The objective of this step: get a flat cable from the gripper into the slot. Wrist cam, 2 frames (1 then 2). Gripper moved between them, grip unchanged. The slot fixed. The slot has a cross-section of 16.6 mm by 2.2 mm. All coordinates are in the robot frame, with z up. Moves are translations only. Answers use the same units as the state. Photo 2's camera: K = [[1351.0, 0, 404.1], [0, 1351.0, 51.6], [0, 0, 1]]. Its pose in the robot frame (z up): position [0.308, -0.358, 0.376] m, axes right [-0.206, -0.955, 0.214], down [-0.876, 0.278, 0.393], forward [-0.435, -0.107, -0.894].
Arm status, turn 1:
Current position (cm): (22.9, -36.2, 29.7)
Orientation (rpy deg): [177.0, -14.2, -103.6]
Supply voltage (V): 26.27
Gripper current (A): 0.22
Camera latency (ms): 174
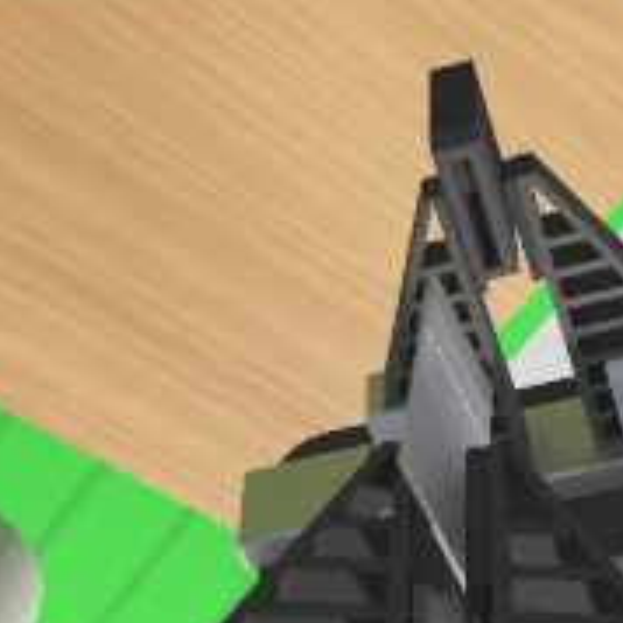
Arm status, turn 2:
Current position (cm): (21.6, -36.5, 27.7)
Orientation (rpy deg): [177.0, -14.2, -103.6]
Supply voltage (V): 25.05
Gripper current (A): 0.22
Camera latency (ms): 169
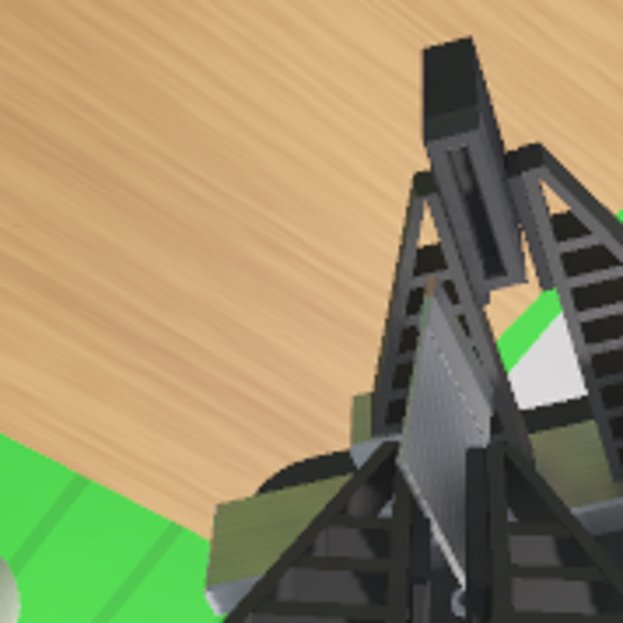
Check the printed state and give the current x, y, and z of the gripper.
(21.6, -36.5, 27.7)

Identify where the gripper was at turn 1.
(22.9, -36.2, 29.7)

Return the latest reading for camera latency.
169 ms
